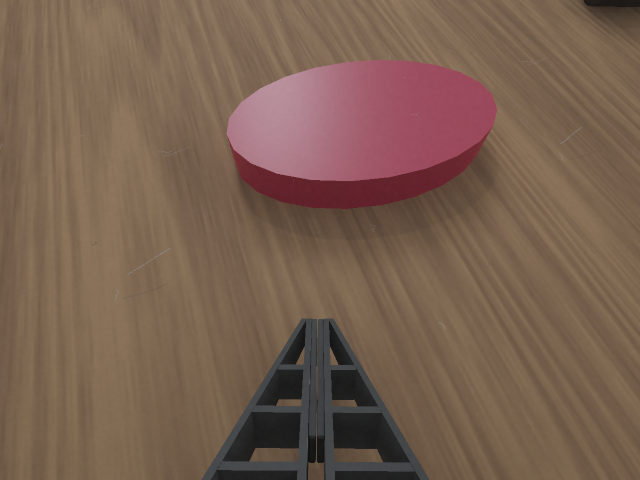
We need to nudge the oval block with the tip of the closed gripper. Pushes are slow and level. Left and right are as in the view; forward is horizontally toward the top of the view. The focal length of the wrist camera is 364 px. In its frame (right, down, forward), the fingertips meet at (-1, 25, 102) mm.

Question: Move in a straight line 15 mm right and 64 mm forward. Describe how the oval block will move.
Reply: It slides along with almost no turn.
